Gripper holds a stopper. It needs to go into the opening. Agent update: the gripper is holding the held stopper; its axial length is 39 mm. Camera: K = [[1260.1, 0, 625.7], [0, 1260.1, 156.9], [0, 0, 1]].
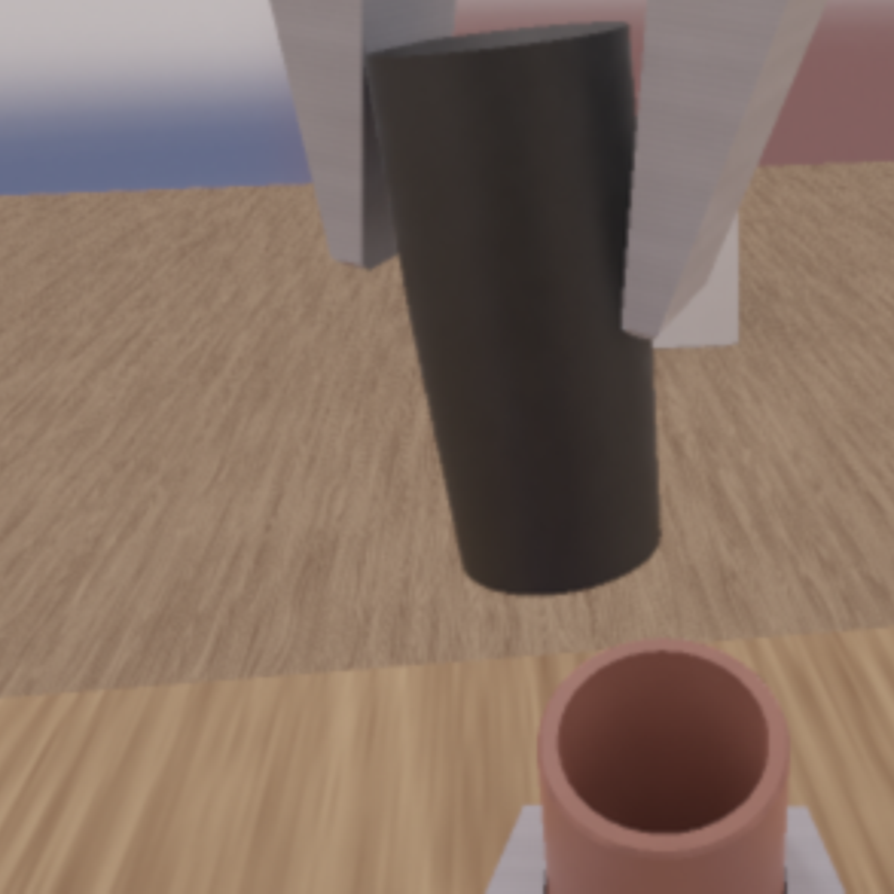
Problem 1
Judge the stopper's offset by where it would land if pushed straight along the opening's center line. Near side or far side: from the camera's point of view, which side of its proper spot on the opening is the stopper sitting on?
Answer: Near side
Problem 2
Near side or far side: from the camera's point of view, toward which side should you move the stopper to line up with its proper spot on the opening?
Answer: Far side
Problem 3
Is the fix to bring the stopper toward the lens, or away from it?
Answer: Away from the lens, 1.0 mm.
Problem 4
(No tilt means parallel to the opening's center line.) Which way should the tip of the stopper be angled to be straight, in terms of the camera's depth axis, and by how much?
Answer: Away from the camera, 17.6°
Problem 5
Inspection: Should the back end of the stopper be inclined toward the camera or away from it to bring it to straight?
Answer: The back end should be inclined 17.6° toward the camera.
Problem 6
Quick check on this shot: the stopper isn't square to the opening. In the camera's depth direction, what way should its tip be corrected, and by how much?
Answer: Away from the camera, 17.6°
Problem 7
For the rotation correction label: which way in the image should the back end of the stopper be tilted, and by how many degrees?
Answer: Right, 4.3°
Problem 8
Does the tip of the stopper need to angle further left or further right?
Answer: Further left
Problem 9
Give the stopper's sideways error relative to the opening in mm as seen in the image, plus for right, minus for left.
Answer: -7.7 mm
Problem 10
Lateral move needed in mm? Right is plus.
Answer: 7.7 mm
